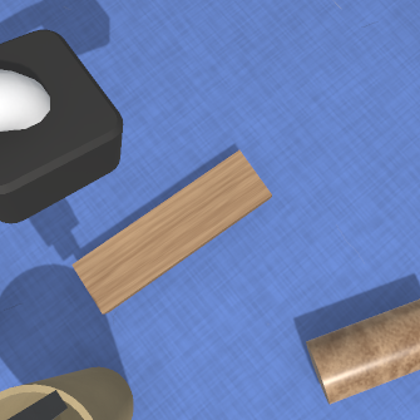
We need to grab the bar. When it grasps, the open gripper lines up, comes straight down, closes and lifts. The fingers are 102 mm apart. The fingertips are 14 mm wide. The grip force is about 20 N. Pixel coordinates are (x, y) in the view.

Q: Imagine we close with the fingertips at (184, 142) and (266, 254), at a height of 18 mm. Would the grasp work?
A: No.
